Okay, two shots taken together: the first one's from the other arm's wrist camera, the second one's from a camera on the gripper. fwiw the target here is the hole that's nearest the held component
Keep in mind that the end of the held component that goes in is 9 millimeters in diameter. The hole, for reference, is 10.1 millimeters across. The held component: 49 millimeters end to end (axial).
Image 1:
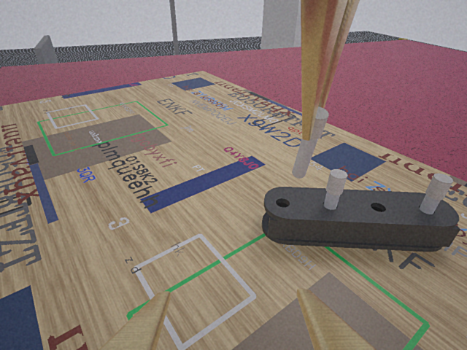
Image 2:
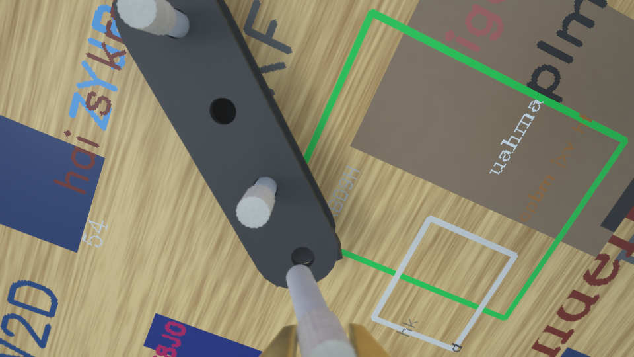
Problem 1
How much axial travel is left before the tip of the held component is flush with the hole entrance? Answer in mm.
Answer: 28.1 mm

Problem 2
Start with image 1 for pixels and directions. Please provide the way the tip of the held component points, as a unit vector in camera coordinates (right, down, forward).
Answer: [-0.05, 0.66, 0.75]

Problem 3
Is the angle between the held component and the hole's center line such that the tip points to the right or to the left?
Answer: left

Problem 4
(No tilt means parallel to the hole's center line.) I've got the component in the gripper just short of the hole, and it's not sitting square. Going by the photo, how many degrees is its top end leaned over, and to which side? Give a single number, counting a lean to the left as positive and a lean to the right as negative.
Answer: -5°

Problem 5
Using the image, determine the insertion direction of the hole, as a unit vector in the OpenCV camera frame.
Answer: [-0.02, 0.82, 0.57]

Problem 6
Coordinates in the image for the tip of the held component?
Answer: (298, 173)

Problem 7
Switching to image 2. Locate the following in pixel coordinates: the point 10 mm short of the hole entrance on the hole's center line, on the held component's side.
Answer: (301, 269)

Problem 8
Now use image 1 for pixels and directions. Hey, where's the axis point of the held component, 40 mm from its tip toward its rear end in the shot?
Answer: (313, 125)

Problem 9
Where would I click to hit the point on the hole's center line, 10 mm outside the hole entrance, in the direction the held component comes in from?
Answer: (284, 192)

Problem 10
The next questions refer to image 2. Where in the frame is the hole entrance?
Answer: (302, 257)

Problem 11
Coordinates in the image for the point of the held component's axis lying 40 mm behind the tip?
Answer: (322, 340)

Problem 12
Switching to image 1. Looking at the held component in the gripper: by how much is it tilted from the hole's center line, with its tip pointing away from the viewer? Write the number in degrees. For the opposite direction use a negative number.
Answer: +13

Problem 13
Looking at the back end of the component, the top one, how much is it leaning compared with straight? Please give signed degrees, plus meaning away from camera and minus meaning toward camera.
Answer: -13°

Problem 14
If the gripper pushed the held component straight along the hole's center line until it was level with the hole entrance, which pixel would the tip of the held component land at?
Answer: (292, 206)

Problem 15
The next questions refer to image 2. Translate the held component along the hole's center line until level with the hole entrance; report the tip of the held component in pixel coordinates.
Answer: (302, 241)

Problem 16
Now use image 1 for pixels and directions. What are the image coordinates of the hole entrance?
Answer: (282, 202)

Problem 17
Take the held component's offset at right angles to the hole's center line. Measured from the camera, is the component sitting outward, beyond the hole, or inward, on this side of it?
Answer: Inward

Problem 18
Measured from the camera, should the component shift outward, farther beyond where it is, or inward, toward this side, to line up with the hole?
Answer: Outward

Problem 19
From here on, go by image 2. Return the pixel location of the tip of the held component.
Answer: (298, 276)

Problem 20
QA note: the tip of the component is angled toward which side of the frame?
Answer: Left

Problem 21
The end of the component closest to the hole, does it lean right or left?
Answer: It leans left.
